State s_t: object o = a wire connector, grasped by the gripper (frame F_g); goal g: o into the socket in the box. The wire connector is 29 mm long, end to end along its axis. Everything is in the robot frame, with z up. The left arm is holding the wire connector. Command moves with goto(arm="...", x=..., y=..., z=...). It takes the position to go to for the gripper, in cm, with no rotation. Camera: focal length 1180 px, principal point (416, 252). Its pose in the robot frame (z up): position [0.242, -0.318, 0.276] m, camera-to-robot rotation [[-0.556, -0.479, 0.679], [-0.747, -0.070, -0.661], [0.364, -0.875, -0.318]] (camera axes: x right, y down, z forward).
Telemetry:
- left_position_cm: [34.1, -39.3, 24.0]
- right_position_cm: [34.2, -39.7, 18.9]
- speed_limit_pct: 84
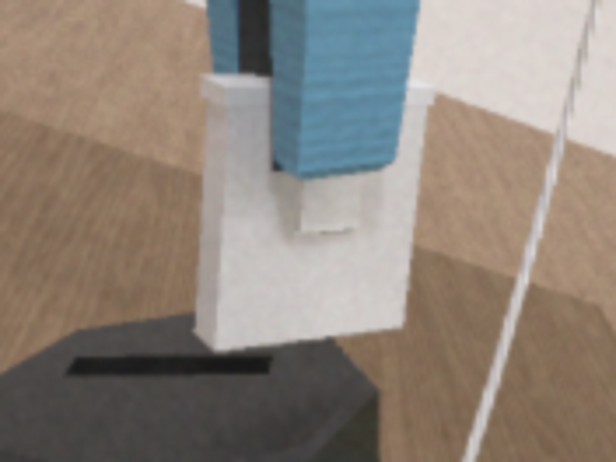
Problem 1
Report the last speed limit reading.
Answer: 84%
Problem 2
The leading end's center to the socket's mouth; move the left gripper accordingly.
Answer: goto(arm="left", x=35.2, y=-38.5, z=22.8)
